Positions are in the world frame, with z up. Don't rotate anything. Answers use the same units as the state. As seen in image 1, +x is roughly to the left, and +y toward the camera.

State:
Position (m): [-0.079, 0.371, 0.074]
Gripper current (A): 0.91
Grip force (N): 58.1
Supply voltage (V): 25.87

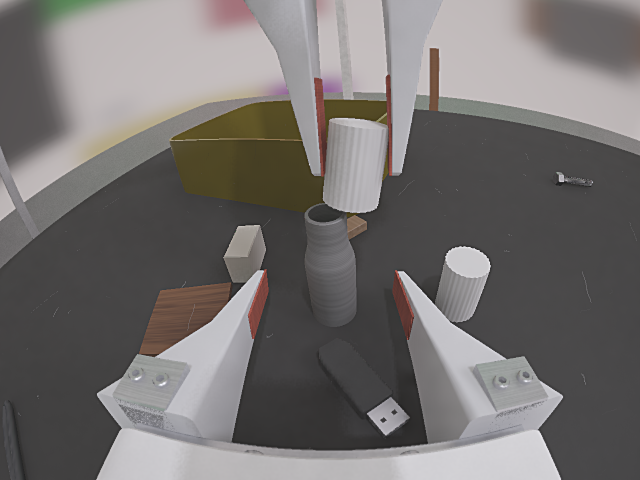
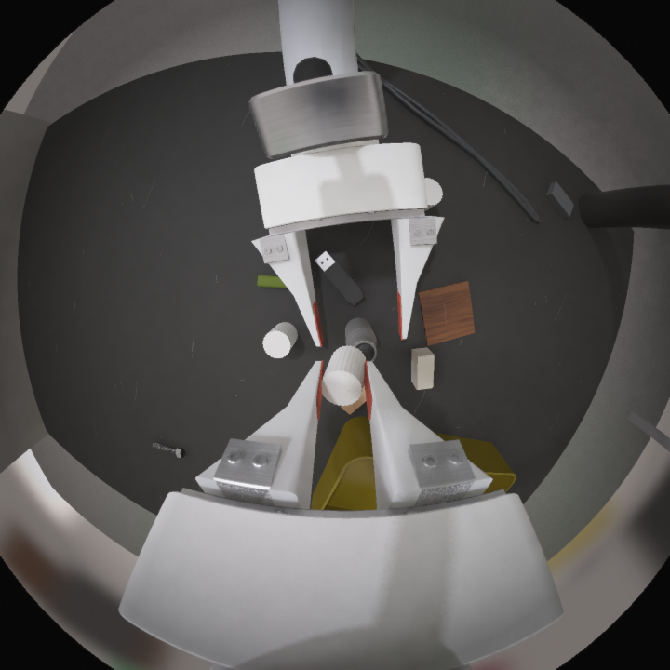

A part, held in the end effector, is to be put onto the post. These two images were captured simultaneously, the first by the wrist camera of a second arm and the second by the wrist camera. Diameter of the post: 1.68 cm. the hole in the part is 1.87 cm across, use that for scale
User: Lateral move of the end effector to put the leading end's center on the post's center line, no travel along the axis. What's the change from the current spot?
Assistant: [0.010, 0.004, 0.000]
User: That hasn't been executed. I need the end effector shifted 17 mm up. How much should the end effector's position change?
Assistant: [0.000, 0.000, 0.017]
